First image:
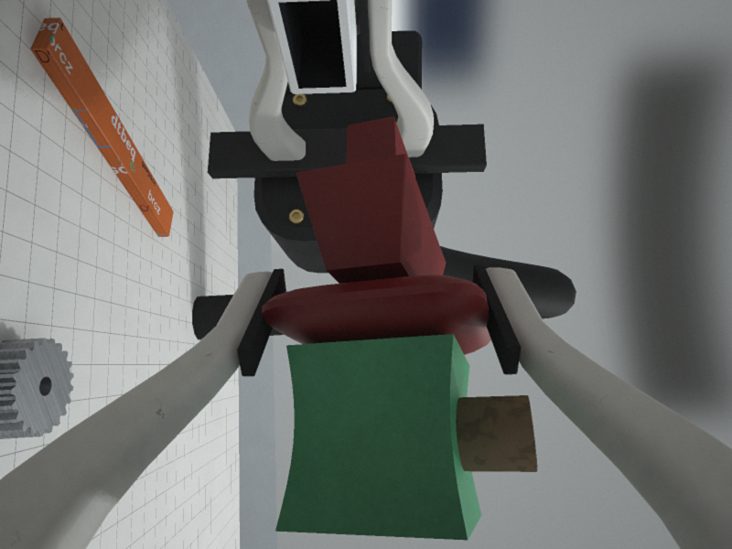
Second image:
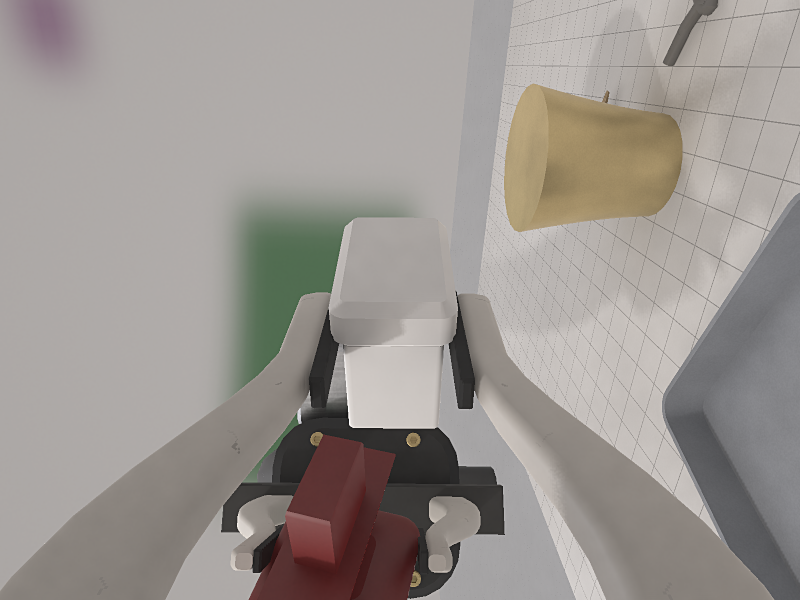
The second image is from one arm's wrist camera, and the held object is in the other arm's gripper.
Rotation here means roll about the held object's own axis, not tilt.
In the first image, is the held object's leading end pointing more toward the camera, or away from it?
Away

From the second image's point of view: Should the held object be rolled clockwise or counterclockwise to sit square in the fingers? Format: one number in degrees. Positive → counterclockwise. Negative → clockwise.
14

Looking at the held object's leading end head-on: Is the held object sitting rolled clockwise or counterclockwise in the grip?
Clockwise

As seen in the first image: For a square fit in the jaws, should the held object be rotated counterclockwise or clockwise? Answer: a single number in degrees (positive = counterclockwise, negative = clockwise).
-14
